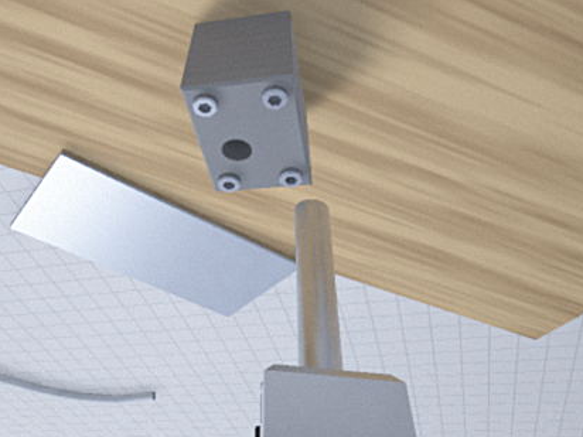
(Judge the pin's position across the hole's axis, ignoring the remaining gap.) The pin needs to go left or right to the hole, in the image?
Left
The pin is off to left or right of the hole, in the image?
Right
